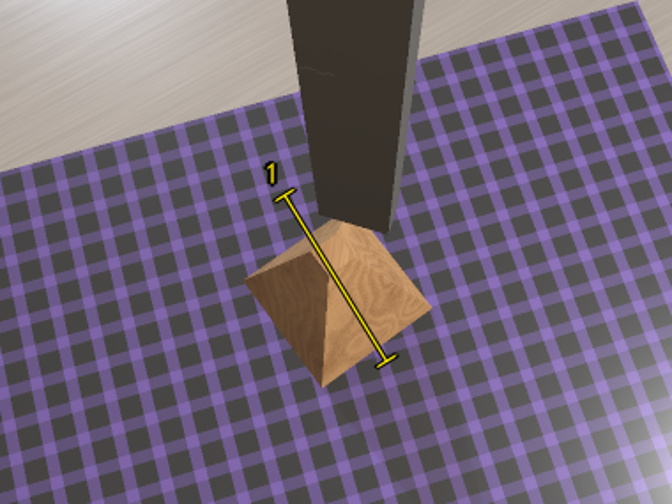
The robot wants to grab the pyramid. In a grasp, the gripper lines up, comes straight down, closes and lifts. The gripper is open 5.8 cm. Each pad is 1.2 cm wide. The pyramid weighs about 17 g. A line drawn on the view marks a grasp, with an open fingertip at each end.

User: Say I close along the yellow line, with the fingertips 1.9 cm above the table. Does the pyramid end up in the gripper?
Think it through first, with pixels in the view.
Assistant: Open fingertips: (284, 195) and (386, 361)
Way in: clear.
The fingers overlap it by 1.8 cm from their tips.
Width at the pads: 2.5 cm
Once gripped, the pads press on it about 25° from head-on.
Weight: about 17 g
Center of mass: (335, 283), 0.0 cm horizontally from the middle of where it's gripped
The pads can hold that.
Answer: Yes
